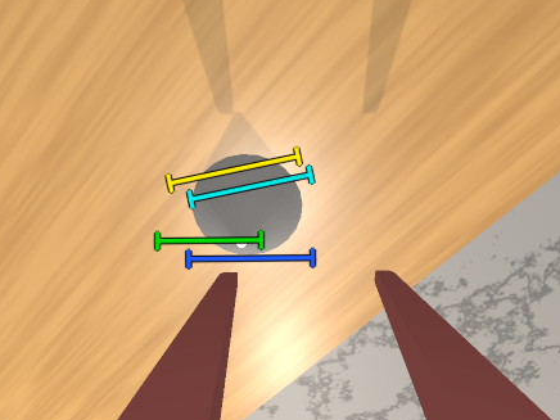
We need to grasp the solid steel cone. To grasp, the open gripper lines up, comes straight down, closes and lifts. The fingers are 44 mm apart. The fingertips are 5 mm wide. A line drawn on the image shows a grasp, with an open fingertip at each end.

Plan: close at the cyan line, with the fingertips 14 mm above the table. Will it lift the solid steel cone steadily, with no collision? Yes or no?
No
